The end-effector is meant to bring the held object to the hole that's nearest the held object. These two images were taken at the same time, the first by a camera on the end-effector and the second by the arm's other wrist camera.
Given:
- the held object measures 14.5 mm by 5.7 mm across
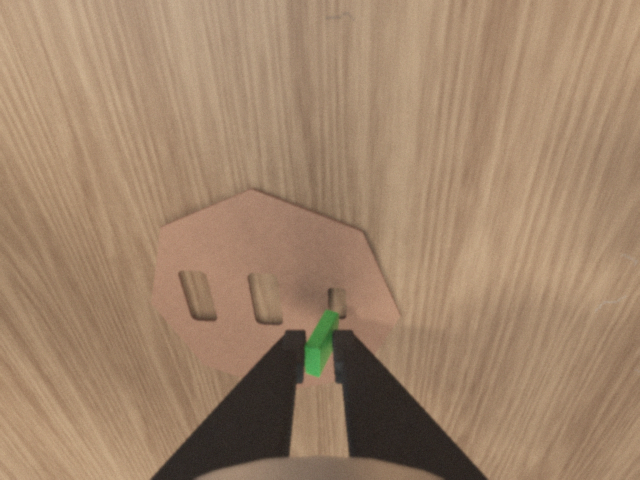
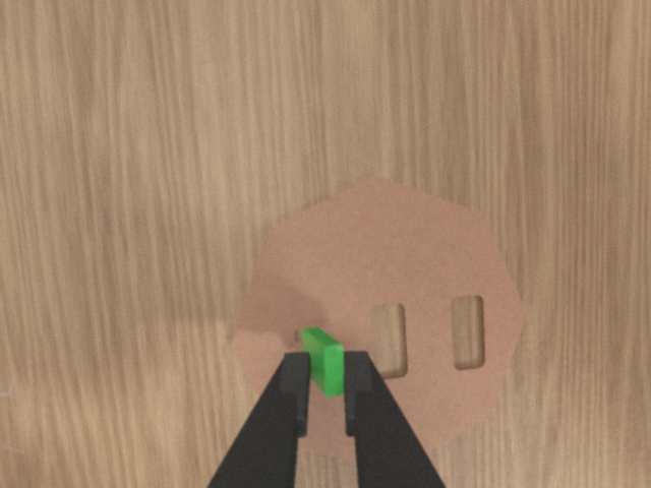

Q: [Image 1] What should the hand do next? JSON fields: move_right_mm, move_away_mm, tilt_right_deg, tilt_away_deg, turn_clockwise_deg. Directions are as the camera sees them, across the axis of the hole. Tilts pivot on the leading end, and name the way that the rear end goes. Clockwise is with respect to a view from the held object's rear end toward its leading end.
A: {"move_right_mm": 0.8, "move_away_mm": -3.5, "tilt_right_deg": 14, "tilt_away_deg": -1, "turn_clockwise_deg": -3}
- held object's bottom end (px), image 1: (332, 324)
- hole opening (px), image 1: (337, 304)
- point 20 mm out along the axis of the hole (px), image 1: (332, 340)
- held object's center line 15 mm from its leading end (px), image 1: (317, 352)
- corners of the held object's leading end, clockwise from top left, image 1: (325, 308), (339, 312), (338, 339), (325, 335)
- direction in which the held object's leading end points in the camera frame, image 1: [0.37, -0.50, 0.78]
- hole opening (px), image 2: (306, 350)
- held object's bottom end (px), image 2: (311, 349)
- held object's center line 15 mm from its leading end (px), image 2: (328, 365)
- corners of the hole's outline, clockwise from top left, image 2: (294, 329), (315, 326), (318, 372), (297, 374)
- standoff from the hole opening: 8.4 mm
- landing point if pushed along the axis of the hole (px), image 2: (309, 341)
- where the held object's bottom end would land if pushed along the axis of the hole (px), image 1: (334, 310)
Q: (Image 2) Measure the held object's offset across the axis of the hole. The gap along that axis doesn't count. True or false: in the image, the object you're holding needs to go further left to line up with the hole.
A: True
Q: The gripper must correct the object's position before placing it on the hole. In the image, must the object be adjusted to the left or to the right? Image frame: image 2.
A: To the left
